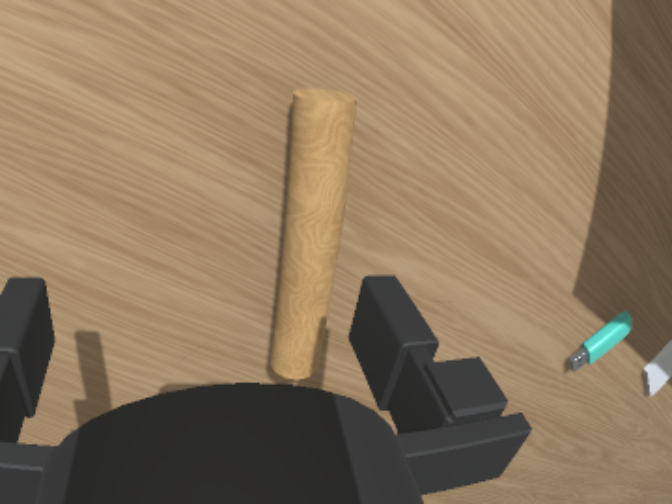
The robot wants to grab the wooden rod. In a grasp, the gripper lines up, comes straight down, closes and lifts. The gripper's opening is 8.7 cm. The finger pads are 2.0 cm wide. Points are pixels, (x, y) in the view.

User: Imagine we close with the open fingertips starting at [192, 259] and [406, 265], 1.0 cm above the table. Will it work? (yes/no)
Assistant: yes
